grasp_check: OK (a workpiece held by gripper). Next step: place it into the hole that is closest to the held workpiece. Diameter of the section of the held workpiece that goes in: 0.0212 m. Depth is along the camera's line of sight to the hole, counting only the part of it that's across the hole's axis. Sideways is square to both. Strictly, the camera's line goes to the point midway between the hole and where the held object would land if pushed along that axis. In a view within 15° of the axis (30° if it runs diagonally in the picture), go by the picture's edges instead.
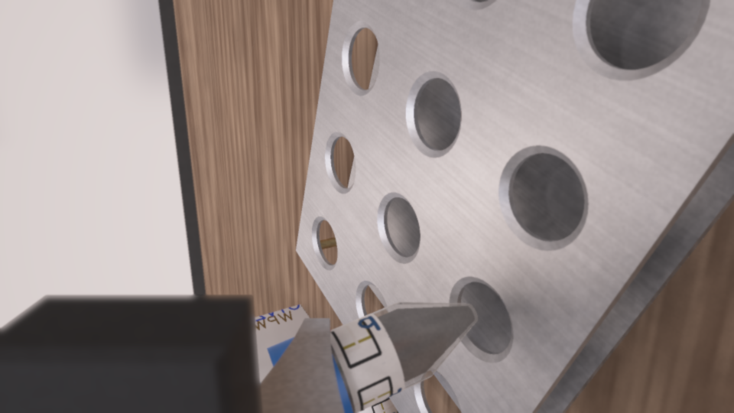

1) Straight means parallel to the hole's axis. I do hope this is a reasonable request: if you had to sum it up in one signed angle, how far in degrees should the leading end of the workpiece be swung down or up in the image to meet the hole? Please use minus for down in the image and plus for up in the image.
-3.0°
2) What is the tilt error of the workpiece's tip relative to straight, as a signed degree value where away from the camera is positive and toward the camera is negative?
-16.3°
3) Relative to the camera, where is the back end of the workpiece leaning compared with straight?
Away from the camera
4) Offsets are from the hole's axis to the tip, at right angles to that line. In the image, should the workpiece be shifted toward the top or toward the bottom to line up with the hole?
Toward the bottom
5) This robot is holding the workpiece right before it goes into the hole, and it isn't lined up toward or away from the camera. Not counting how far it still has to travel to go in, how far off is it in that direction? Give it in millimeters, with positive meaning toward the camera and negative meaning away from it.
+5.0 mm
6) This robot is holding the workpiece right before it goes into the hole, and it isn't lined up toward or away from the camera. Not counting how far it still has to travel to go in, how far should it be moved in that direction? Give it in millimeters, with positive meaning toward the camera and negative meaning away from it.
-5.0 mm
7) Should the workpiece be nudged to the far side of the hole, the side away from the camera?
Yes
